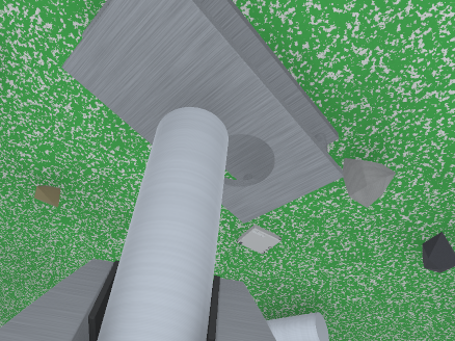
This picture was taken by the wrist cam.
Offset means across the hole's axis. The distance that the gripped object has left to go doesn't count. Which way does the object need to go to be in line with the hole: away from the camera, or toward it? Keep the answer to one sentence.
It needs to go away from the camera.

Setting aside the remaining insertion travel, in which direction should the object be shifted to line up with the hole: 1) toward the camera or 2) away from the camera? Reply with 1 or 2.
2

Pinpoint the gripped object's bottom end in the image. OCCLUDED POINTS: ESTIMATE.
(191, 139)

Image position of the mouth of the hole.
(239, 162)

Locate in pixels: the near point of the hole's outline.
(245, 134)

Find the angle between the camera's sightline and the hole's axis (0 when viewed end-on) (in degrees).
41

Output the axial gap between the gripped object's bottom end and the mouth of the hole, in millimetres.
13.9

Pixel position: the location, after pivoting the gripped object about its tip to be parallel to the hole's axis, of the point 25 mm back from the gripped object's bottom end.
(180, 189)

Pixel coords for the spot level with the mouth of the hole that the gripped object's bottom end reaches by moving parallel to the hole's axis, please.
(196, 115)
